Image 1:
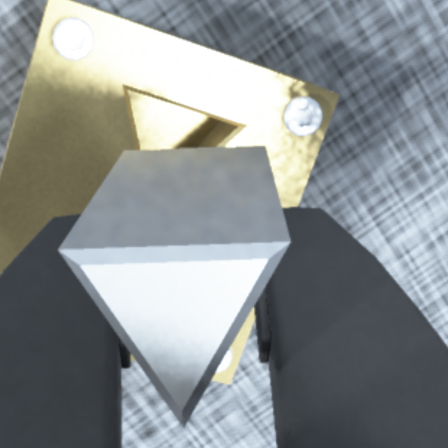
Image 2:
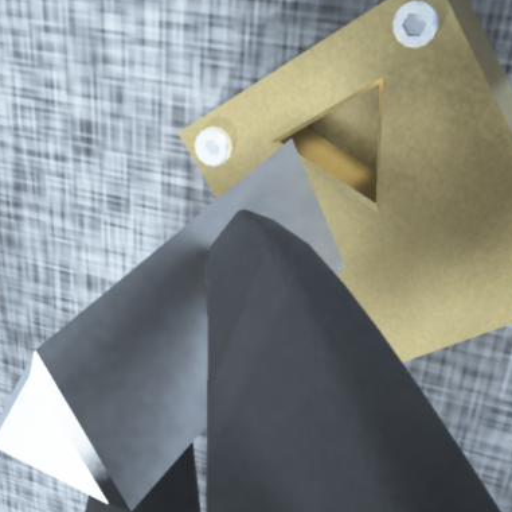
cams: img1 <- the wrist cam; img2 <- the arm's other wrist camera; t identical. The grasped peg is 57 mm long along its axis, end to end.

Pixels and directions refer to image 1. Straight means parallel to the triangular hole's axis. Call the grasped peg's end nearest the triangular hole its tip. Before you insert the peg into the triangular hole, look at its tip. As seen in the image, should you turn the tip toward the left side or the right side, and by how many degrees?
The left side, 11 degrees
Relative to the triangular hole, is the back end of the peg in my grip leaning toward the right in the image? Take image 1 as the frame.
No
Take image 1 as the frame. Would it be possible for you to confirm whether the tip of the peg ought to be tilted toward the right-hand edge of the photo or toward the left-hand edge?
It ought to be tilted toward the left-hand edge.
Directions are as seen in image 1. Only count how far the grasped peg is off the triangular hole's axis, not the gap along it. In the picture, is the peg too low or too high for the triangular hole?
It's too low in the picture.
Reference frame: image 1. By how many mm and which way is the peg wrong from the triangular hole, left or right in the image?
0.7 mm left
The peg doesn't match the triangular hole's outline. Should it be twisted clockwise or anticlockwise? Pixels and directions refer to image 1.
clockwise
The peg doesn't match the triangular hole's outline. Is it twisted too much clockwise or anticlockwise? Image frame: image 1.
anticlockwise
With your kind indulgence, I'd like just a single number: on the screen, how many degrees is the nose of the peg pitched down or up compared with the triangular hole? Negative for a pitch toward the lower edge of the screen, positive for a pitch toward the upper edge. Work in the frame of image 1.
-2°
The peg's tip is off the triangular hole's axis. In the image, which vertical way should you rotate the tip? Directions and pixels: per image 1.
Up
